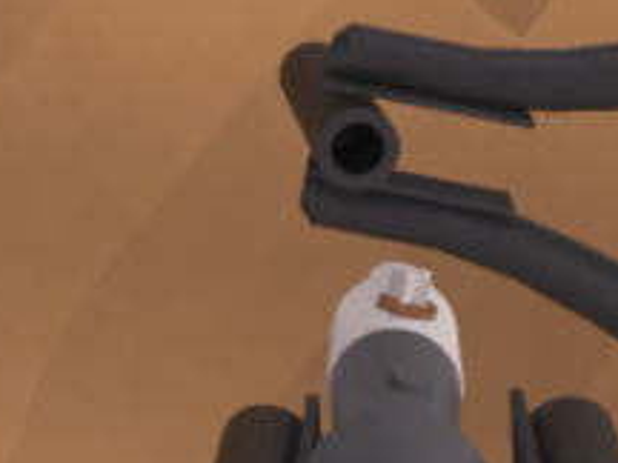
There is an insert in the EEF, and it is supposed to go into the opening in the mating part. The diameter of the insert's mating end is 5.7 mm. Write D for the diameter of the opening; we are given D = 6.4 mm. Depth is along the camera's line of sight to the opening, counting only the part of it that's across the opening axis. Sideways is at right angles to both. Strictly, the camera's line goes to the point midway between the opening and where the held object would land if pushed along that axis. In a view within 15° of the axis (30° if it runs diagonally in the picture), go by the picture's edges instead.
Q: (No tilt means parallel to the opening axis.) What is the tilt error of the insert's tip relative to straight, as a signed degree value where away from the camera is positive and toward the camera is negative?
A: +6°
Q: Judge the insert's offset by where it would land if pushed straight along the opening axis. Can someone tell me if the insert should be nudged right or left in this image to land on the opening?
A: It should be nudged right.
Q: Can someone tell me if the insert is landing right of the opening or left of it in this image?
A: It's landing left of it.
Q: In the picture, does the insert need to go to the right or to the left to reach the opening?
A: It needs to go to the right.
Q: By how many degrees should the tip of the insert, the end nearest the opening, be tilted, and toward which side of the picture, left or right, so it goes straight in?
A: 8° to the left
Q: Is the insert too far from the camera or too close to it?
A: Too far from the camera, by 6.9 mm.
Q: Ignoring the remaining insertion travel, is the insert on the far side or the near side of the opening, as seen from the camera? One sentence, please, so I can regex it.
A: It is on the far side.
